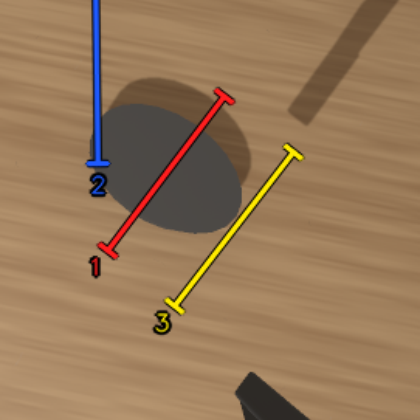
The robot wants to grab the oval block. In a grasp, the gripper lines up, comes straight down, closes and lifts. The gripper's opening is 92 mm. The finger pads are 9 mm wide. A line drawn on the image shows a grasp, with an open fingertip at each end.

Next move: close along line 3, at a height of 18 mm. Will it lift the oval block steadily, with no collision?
No
